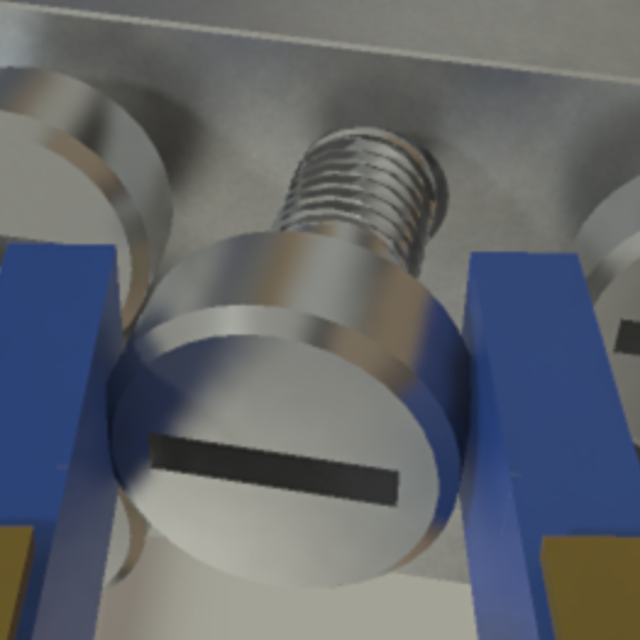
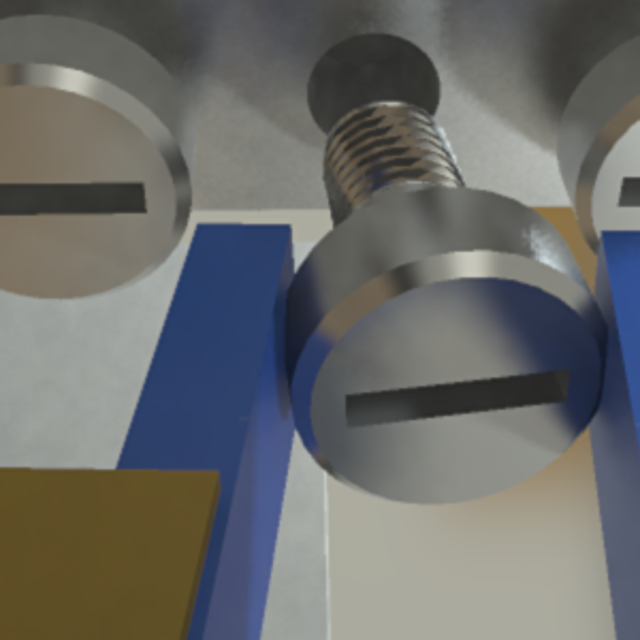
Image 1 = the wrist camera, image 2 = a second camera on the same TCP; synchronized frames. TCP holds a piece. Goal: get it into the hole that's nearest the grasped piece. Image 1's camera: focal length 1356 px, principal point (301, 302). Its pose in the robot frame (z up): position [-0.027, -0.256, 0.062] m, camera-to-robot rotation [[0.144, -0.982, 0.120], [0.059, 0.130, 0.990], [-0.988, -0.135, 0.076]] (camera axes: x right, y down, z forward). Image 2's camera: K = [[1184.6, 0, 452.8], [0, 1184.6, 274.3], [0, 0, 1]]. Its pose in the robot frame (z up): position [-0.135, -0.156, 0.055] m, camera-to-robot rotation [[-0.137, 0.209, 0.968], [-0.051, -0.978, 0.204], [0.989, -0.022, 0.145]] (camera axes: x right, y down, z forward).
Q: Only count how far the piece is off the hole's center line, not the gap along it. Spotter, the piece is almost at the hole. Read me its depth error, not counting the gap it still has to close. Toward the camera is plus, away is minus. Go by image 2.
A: -4.6 mm
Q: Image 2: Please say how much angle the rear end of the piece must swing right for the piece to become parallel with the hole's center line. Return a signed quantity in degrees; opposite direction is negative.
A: -4
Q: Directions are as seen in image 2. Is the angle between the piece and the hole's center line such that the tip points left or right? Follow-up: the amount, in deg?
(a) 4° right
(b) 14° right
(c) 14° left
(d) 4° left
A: d
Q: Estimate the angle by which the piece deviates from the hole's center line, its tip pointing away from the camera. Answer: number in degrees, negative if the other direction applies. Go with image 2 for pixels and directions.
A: 2
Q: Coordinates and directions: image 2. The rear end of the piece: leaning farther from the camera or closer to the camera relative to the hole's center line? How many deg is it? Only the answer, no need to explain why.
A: Closer, 2°
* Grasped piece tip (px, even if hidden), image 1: (366, 188)
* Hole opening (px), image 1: (375, 195)
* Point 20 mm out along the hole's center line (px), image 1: (357, 287)
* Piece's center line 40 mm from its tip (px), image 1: (287, 424)
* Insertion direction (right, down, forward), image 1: [0.14, -0.53, 0.84]
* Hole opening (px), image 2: (374, 94)
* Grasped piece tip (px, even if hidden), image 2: (384, 155)
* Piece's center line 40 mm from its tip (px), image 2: (446, 359)
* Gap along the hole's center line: 0.71 cm
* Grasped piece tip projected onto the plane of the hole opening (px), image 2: (379, 125)
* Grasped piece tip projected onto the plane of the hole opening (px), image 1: (372, 159)
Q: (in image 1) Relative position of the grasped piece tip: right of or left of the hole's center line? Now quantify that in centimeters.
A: Left, 0.12 cm
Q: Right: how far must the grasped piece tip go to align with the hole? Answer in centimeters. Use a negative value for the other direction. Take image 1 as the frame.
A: 0.12
